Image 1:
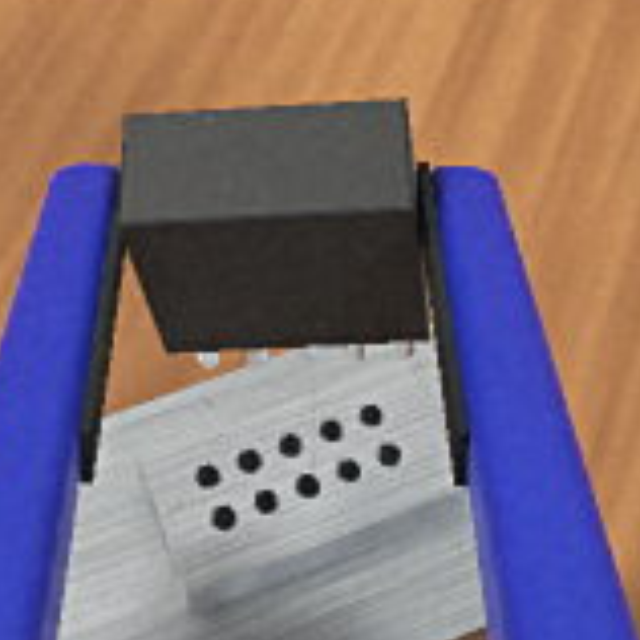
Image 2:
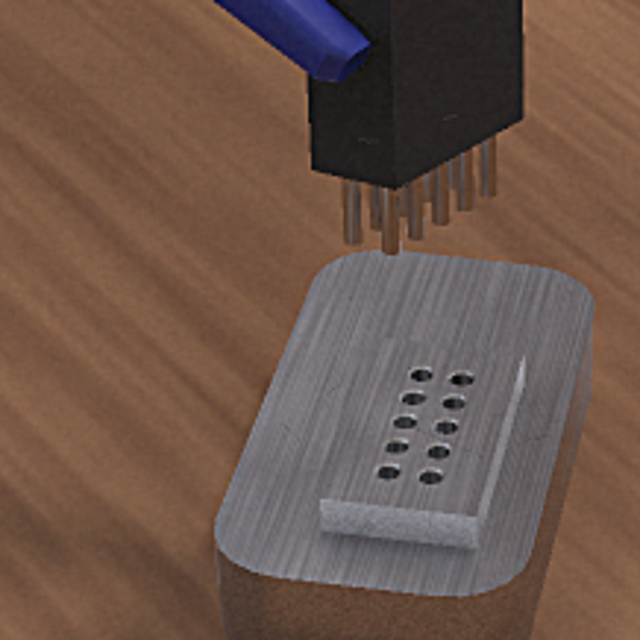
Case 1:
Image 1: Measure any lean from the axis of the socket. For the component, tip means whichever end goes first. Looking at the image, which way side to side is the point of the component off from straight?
Right

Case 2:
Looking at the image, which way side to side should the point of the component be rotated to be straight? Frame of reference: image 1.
Left

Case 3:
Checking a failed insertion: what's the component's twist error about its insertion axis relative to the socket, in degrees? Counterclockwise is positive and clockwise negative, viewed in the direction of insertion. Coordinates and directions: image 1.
-22°

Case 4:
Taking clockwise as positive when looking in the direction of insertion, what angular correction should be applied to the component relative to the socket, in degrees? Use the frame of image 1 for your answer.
-22°

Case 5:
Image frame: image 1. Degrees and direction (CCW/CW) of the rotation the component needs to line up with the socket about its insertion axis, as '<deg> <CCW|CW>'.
22 CCW

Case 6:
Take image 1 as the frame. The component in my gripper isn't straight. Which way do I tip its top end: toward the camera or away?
Away from the camera.

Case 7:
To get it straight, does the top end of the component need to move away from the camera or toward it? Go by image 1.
Away

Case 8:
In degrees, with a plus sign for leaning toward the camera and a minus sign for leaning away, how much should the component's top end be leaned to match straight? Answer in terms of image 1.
-7°
